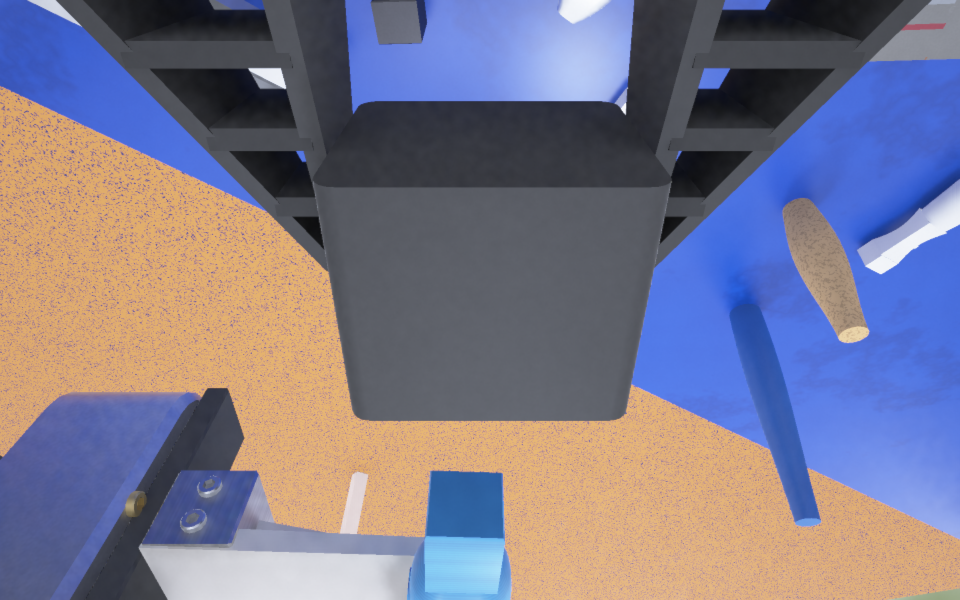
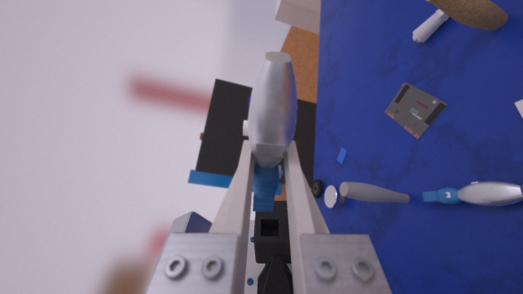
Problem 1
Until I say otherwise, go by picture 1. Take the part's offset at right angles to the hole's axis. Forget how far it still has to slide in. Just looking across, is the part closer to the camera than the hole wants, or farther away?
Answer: closer

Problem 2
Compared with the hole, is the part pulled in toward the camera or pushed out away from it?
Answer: Pulled in

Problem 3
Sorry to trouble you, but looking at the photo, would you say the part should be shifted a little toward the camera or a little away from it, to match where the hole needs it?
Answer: away

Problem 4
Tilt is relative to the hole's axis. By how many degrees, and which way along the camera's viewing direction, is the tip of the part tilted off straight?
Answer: 5° toward the camera

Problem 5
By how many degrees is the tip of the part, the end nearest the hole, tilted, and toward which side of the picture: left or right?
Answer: 3° to the right

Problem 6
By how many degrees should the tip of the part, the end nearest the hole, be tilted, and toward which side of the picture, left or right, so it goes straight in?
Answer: 3° to the left

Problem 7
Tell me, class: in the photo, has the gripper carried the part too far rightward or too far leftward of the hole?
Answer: It has carried it too far rightward.

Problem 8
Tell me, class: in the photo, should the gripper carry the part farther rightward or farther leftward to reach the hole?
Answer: It should carry it farther leftward.
